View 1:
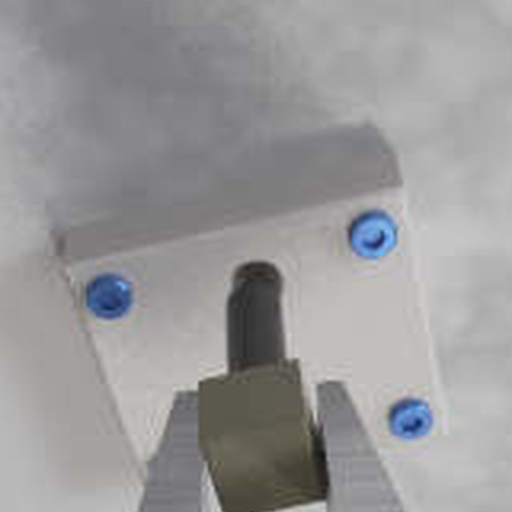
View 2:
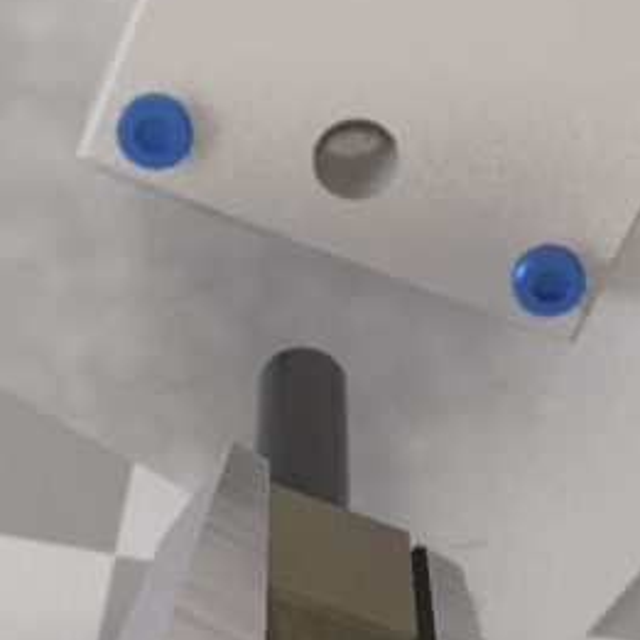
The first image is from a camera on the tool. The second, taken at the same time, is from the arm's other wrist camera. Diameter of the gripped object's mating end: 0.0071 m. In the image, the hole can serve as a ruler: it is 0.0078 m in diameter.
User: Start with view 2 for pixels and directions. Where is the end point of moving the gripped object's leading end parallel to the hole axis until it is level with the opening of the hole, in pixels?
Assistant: (296, 256)

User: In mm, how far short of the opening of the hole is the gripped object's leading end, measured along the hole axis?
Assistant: 24.7 mm

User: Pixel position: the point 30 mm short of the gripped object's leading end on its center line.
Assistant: (299, 612)

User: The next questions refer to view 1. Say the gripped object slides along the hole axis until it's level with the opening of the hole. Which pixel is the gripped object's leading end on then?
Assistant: (248, 216)

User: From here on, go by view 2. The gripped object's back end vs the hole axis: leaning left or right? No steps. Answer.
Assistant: left

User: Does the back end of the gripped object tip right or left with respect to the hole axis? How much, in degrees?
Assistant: left, 2 deg

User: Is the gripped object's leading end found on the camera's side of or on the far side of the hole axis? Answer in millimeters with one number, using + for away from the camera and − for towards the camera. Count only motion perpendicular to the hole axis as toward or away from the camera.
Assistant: 8.8

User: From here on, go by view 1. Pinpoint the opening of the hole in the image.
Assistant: (256, 284)

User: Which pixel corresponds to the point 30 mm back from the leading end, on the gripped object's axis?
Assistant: (261, 435)

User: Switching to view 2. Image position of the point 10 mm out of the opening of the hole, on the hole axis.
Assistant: (361, 201)

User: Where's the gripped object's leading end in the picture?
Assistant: (302, 381)

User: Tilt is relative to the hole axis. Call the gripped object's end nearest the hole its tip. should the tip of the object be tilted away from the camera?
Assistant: yes

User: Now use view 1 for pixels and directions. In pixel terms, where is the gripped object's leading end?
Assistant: (253, 305)

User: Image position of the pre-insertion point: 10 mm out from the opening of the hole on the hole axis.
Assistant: (259, 320)

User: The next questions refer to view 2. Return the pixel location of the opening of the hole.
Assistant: (356, 159)

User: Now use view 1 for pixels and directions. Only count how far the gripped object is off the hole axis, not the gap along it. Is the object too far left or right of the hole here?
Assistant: left

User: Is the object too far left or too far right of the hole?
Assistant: left
